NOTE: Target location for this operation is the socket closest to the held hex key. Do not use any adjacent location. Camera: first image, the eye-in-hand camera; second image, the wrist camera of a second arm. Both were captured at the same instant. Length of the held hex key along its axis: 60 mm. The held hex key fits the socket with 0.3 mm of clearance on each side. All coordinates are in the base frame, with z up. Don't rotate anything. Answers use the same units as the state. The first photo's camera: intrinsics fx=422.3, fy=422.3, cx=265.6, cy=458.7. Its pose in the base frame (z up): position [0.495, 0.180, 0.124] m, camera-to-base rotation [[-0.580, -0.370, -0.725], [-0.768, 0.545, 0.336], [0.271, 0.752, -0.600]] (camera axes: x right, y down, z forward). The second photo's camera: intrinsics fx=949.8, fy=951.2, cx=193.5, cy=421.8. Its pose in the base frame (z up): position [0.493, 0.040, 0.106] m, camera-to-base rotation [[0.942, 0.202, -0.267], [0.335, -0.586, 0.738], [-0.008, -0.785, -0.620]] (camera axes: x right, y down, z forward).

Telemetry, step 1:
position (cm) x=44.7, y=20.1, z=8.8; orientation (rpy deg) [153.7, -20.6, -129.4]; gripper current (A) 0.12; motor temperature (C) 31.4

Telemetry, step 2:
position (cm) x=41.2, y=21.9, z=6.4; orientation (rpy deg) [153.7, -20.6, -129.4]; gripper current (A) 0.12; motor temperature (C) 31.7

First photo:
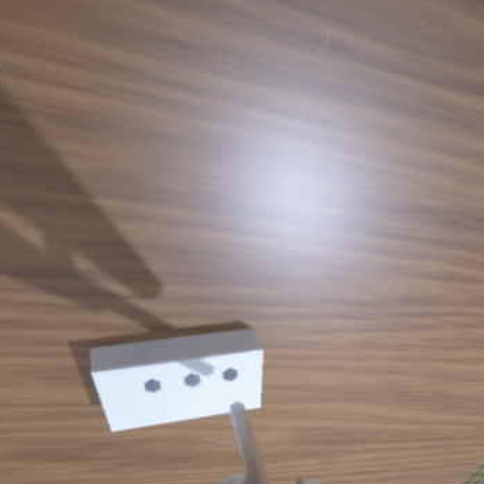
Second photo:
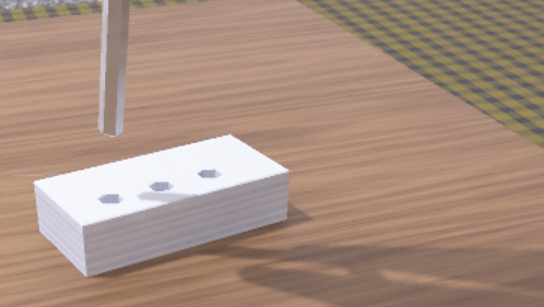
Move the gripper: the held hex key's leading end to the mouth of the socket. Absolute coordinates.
x=41.2, y=21.8, z=4.9
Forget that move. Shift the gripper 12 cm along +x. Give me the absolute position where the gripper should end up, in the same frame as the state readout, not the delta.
x=53.2, y=21.9, z=6.4
